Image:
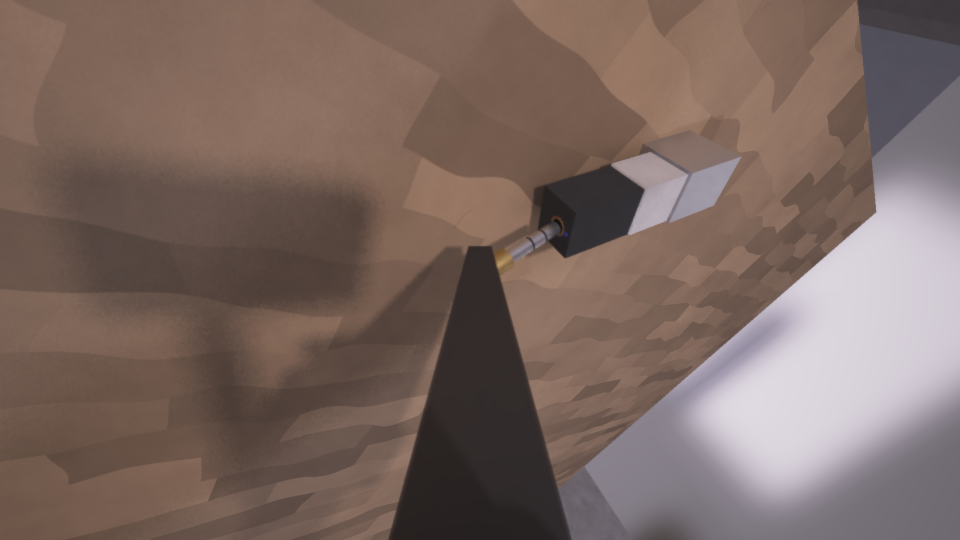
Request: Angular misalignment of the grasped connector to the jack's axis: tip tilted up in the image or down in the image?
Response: Up
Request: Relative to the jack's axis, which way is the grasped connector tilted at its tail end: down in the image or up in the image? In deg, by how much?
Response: Down, 11°
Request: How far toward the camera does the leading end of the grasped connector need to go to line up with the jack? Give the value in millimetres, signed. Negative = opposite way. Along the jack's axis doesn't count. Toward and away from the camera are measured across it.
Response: 0.0
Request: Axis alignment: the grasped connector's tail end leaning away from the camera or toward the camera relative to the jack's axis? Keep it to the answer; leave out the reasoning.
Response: Toward
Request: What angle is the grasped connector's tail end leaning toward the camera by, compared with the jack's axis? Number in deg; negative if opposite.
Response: 4
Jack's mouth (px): (557, 226)
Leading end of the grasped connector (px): (556, 226)
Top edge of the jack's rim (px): (555, 218)
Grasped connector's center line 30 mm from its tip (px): (506, 258)
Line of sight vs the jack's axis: 58°
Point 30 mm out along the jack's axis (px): (500, 246)
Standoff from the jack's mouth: 0.6 mm
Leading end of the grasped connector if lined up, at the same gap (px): (556, 226)
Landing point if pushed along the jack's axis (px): (557, 226)
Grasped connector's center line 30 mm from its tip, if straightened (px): (499, 246)
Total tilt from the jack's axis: 11°
